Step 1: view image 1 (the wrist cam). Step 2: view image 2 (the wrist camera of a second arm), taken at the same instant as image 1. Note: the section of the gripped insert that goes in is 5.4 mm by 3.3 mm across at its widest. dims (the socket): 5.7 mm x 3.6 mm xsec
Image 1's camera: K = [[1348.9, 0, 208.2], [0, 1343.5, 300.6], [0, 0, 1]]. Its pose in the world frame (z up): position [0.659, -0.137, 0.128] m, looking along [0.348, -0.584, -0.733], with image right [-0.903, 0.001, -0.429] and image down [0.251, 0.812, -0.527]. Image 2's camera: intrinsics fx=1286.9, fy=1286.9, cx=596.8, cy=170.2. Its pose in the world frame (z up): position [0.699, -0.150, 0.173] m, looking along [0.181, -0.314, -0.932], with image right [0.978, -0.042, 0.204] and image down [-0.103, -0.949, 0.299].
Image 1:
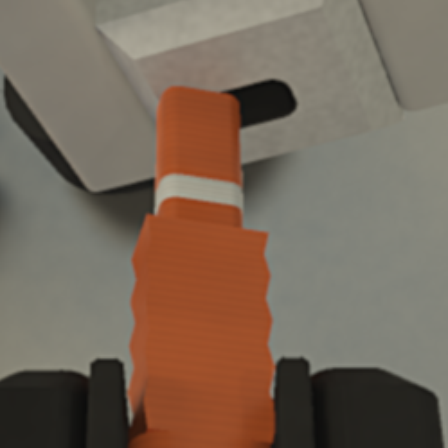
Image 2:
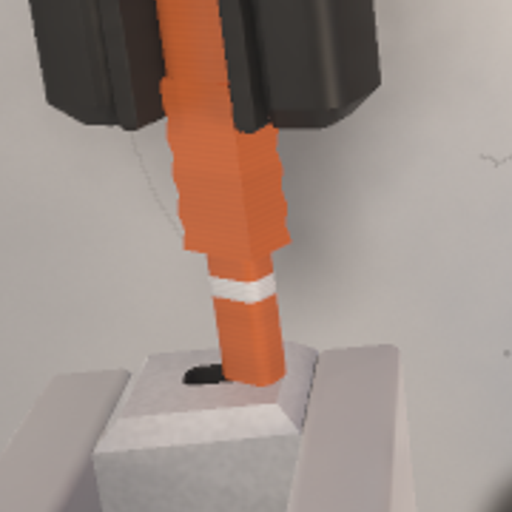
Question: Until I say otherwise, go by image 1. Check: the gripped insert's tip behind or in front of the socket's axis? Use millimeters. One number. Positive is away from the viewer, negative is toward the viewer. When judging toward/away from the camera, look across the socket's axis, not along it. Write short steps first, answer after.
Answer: Image 1: tip at (198, 105), socket at (251, 105)
Image 2: tip at (255, 375), socket at (219, 373)
Let g be the gap along the axis, d the offset away from image 1's camera, and s the offset to the right in image 1
s ≈ -3.6 mm
In image 1 it looks -0.2 mm out along the axis: 0.73 g + 0.68 d + 0.02 s = -0.2
In image 2 it looks 2.9 mm across the axis (right is positive): 0.52 d - 0.85 s = 2.9
Solving: g = 0.1 mm, d = -0.3 mm
Final answer: -0.3
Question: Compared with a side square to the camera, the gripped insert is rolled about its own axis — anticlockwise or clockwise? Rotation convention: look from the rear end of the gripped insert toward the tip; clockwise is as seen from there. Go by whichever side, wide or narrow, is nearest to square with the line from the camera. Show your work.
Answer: Across its tip, its midline runs from (159, 98) to (236, 111)
Square to the camera, that would run from (158, 105) to (237, 105)
So it's rolled about 14° clockwise
Final answer: clockwise
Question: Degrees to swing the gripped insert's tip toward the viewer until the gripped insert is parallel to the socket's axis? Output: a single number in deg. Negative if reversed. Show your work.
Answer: Tip at (198, 105)
20 mm back along its center line: (200, 354)
If it were straight, that would be at (200, 354)
The difference has a component of 0.0 px away from the viewer
At about 9.0 px/mm, that's 0.0 / 9.0 = 0.0 mm
Its rear end leans asin(0.0 / 20) = 0° that way
Final answer: 0
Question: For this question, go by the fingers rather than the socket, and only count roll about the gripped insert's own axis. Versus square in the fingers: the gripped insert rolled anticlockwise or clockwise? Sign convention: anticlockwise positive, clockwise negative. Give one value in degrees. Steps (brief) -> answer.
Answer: Across its tip, its midline runs from (159, 98) to (236, 111)
Square in the fingers, that would run from (158, 105) to (237, 105)
So it's rolled about 14° clockwise
Final answer: -14
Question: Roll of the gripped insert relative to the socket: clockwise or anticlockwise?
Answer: clockwise
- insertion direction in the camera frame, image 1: [-0.01, -0.82, 0.57]
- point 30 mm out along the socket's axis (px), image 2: (170, 35)
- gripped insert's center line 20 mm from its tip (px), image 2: (225, 154)
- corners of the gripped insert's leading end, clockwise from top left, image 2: (218, 378), (245, 362), (292, 373), (266, 389)
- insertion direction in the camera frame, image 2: [0.05, 0.95, 0.29]
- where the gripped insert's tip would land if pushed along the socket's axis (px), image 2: (255, 377)
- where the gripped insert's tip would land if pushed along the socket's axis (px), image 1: (198, 103)
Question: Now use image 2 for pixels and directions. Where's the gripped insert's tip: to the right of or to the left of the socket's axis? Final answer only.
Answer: right
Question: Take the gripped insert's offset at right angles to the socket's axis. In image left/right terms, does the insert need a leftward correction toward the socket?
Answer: Yes
